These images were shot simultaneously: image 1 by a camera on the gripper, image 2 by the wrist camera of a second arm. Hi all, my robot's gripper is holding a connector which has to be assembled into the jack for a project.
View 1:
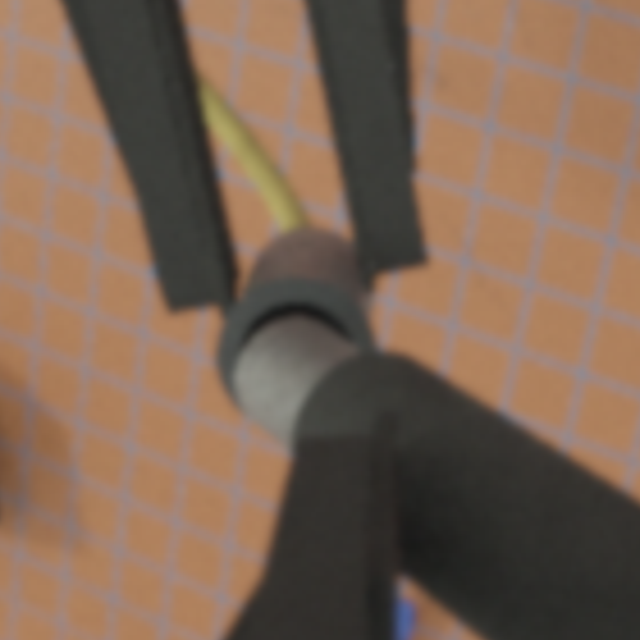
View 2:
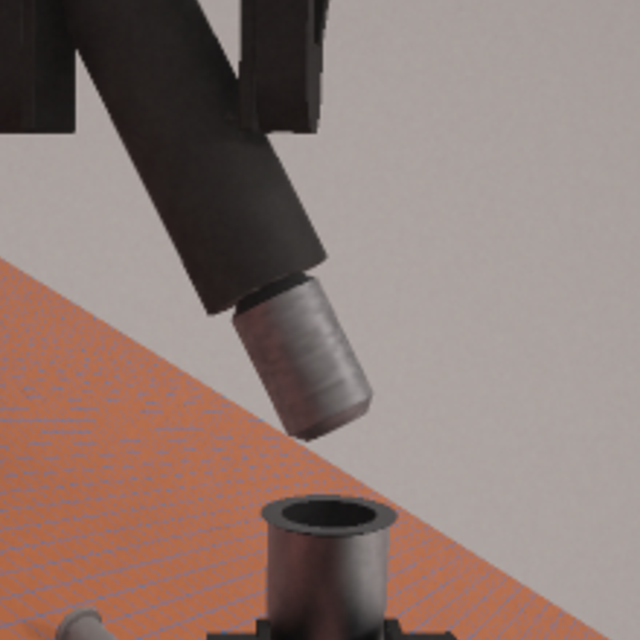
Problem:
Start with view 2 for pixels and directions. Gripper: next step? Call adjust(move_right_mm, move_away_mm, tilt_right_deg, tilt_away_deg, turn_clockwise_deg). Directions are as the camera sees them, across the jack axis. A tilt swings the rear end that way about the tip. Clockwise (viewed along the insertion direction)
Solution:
adjust(-0.5, 1.4, 27, -9, 0)
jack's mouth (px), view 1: [297, 357]
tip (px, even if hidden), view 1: [282, 369]
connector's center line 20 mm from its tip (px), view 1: [413, 465]
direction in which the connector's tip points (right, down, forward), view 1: [-0.47, -0.23, 0.85]
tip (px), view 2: [337, 427]
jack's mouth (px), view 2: [329, 514]
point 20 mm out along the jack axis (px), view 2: [334, 298]
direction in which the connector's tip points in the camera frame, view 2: [0.44, 0.90, 0.06]
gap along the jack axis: 8.6 mm
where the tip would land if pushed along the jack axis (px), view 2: [334, 518]
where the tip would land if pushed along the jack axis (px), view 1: [288, 340]
